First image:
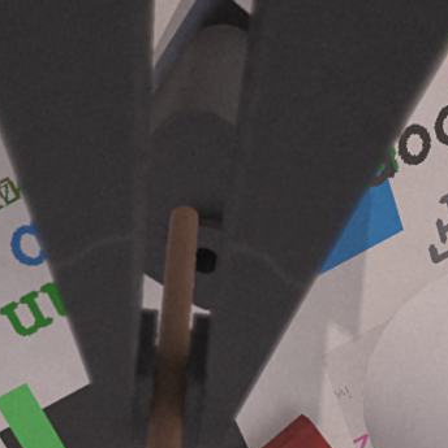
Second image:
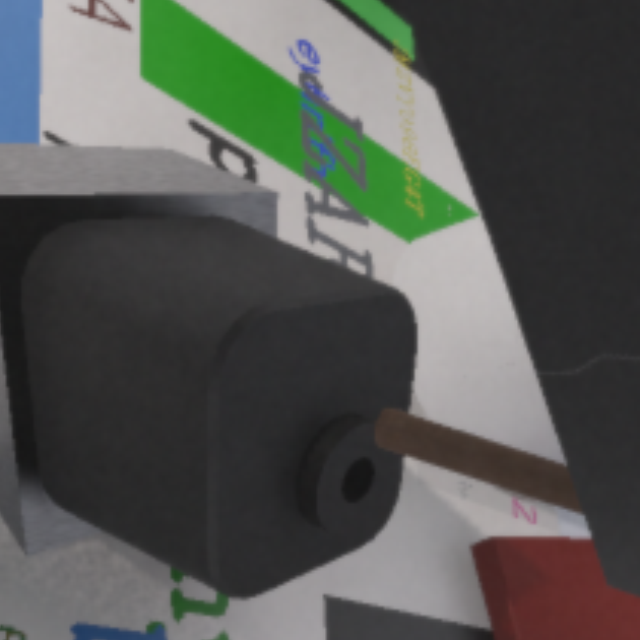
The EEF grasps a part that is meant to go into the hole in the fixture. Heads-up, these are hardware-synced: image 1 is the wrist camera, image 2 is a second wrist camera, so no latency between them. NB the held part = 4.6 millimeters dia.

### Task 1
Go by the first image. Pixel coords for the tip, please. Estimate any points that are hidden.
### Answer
(184, 217)
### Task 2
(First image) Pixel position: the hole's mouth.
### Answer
(203, 260)
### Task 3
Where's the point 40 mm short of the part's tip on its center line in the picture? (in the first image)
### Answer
(167, 410)
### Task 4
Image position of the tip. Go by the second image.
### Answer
(385, 427)
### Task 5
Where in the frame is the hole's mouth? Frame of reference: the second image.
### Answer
(358, 480)
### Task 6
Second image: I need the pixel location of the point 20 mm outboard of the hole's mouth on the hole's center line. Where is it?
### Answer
(483, 540)
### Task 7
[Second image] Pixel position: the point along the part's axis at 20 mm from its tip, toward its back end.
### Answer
(548, 481)
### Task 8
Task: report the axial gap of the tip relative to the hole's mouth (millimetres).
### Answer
12.0 mm
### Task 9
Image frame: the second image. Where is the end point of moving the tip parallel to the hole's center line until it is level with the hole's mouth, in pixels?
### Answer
(300, 388)
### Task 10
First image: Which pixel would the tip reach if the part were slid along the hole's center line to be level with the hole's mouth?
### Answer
(197, 173)
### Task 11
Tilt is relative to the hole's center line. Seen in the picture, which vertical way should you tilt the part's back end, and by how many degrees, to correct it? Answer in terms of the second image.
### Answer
Down, 6°
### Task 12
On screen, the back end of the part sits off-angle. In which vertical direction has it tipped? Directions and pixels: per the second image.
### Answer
Up
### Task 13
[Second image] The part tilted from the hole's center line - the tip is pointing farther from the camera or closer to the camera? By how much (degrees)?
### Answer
closer, 4°
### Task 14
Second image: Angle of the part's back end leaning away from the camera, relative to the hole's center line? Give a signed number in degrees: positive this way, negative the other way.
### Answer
4
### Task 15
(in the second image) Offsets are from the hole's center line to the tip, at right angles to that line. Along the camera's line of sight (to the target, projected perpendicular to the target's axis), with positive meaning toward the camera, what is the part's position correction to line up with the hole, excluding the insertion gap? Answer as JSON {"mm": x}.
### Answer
{"mm": -17.6}
